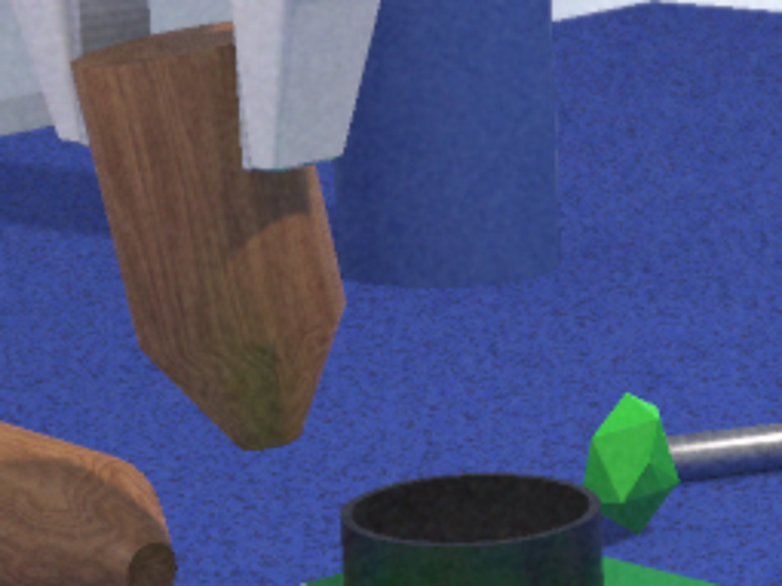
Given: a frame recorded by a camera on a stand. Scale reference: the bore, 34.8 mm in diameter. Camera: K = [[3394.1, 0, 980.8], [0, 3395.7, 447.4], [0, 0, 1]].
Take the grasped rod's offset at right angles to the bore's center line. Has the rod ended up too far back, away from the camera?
Yes

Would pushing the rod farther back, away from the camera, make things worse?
Yes

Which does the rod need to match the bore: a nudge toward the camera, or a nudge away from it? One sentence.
It needs a nudge toward the camera.

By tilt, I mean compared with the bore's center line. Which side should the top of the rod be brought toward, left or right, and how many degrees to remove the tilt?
Right, 9°

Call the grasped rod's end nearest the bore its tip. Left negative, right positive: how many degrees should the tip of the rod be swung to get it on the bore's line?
-9°

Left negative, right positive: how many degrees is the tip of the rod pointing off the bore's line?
9°

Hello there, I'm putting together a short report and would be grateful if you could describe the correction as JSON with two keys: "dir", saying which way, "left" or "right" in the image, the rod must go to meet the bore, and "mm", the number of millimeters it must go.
{"dir": "right", "mm": 28.5}

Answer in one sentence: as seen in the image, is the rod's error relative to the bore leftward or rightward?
Its error is leftward.

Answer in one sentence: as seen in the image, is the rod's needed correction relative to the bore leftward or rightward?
Its needed correction is rightward.
